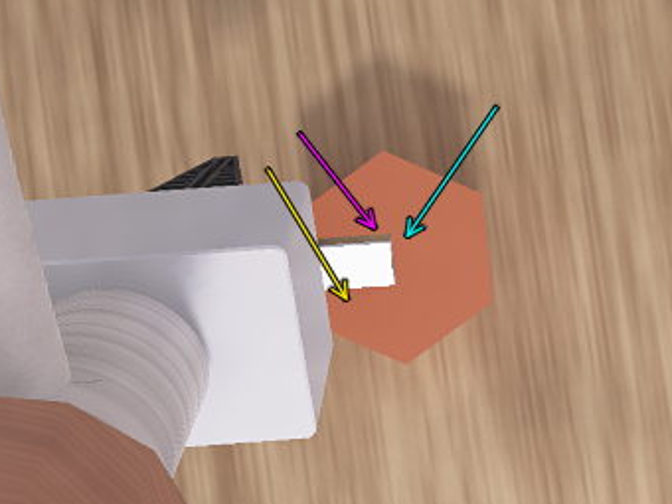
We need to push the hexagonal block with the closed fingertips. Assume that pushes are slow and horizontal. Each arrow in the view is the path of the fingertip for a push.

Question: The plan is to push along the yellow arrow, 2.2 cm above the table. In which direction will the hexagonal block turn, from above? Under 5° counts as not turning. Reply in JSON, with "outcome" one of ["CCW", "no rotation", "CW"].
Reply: {"outcome": "CCW"}
